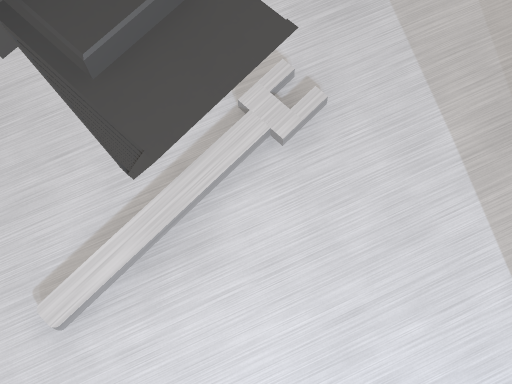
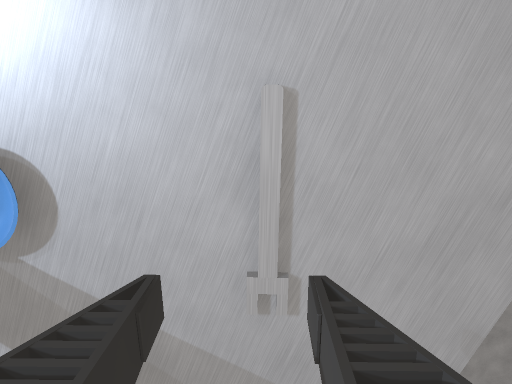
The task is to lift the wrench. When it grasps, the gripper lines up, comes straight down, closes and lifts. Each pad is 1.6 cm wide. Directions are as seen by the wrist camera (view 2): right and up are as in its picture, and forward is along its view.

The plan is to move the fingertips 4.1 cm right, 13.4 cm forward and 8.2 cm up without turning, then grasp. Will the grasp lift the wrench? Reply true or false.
false

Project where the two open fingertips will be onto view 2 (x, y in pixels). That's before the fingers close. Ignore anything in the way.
(270, 122) and (339, 122)
